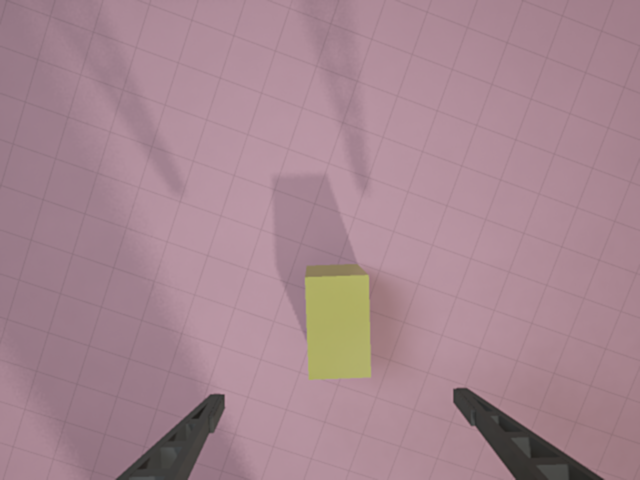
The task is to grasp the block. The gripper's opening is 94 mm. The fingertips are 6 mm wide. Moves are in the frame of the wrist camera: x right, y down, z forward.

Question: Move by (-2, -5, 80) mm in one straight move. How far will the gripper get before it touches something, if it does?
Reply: About 70 mm

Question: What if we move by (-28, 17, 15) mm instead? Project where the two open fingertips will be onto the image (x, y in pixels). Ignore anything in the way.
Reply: (172, 423) and (379, 418)

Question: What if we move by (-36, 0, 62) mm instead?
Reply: (193, 351) and (352, 348)
